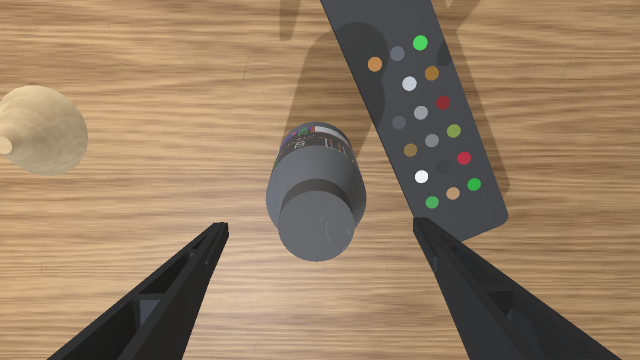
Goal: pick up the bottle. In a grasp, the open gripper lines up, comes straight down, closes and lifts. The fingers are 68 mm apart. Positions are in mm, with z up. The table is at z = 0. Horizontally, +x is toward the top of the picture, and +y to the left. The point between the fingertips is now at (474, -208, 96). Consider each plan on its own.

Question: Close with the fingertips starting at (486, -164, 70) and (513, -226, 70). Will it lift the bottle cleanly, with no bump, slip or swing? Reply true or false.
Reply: false

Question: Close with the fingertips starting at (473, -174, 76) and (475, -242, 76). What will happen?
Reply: It's held firmly, and lifts cleanly.

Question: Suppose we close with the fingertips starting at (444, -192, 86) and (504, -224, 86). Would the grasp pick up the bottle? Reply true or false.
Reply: true

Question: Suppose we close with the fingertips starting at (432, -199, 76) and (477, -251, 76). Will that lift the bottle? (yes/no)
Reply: no

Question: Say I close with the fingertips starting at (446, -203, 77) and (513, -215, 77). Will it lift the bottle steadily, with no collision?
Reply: Yes

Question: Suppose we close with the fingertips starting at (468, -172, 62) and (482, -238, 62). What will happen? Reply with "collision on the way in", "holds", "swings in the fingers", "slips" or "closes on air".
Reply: holds

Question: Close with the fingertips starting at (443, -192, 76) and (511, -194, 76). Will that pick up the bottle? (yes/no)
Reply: no

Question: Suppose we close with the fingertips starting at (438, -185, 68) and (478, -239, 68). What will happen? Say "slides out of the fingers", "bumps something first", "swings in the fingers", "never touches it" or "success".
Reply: slides out of the fingers

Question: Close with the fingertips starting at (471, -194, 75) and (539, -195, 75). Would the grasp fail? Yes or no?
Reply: Yes

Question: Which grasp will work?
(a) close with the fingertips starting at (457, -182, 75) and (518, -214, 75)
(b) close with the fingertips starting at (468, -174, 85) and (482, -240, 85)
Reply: (b)

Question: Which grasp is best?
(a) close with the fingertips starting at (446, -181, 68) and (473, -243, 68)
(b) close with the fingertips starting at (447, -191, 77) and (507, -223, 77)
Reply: (b)

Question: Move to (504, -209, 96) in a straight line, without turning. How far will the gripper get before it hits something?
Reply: All the way
